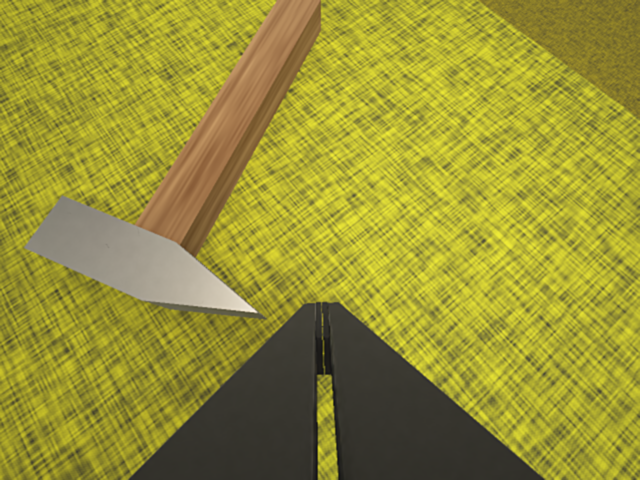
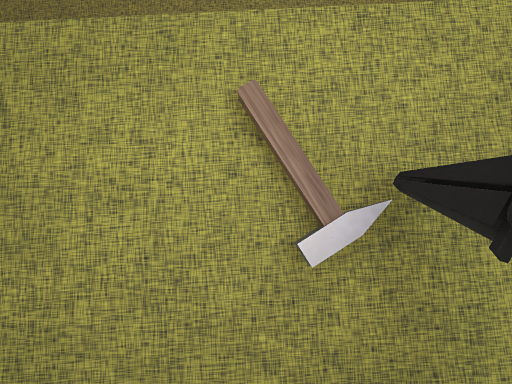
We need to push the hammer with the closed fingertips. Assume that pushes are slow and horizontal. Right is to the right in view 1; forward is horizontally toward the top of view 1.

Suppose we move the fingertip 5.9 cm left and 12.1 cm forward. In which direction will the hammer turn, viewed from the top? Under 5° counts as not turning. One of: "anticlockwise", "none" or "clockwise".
anticlockwise

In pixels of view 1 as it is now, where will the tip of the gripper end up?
[212, 90]

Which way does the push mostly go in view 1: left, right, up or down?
up
